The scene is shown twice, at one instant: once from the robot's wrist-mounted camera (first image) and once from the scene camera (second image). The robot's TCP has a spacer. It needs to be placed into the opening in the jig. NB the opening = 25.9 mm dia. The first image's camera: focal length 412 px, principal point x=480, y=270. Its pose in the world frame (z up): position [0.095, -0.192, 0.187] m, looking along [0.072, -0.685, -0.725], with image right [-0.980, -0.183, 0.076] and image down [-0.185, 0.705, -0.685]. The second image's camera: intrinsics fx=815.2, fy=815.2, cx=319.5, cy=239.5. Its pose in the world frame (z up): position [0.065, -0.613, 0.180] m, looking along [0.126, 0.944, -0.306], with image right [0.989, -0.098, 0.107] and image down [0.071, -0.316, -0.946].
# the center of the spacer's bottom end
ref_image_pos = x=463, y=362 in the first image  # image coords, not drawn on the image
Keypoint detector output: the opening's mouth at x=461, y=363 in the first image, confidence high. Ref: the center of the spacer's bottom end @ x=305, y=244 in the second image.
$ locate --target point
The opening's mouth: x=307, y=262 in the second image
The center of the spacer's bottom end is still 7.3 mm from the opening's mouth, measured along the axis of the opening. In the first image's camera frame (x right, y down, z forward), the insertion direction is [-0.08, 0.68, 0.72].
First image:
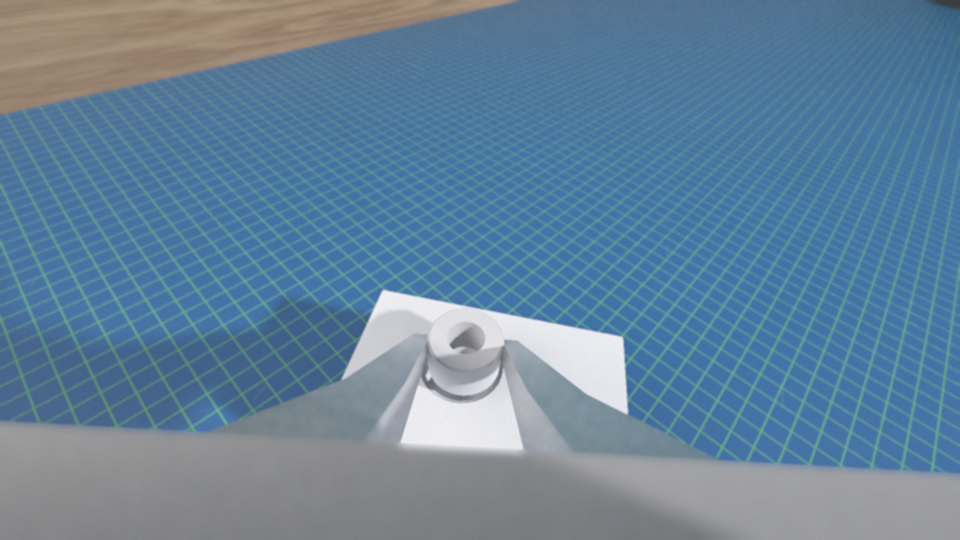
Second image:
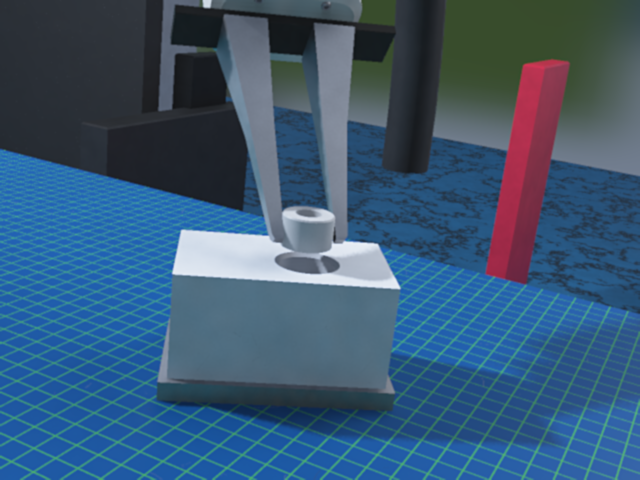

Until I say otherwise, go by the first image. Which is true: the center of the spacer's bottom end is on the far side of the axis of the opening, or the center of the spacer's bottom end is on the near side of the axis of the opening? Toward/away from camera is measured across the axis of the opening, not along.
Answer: Near side
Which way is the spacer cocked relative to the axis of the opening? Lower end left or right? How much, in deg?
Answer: 0°
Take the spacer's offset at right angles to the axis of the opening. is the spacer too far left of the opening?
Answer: no
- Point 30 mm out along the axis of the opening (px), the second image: x=314, y=198
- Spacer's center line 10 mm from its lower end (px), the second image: x=307, y=223
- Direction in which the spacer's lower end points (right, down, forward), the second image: [-0.11, 0.95, 0.31]
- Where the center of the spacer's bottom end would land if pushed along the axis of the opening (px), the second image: x=303, y=259
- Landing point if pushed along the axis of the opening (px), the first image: x=462, y=373
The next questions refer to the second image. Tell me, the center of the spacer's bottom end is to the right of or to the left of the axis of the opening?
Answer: Left
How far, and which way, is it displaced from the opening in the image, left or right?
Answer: 2 mm left
